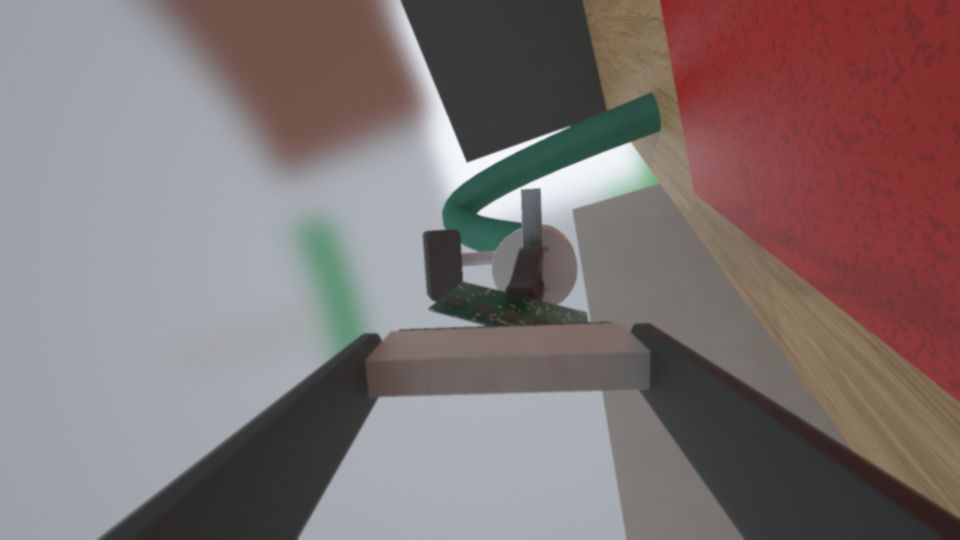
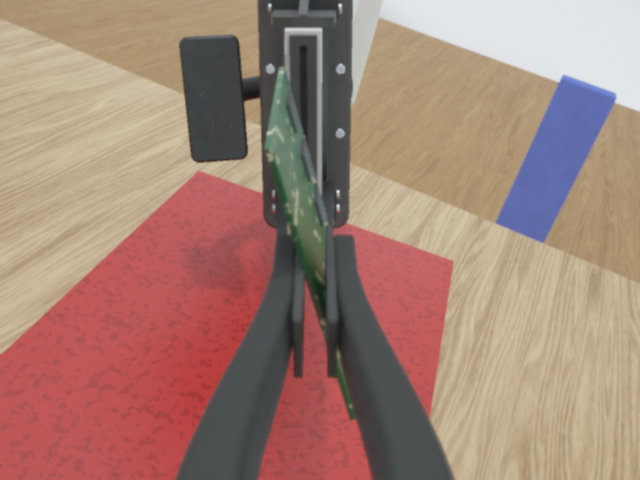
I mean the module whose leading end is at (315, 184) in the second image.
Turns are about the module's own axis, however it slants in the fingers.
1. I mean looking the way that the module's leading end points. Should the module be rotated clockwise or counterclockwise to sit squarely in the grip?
clockwise
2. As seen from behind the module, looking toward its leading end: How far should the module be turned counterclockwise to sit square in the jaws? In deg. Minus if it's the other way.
-15
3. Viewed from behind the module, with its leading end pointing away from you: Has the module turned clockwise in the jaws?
no
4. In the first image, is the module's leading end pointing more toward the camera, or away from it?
toward
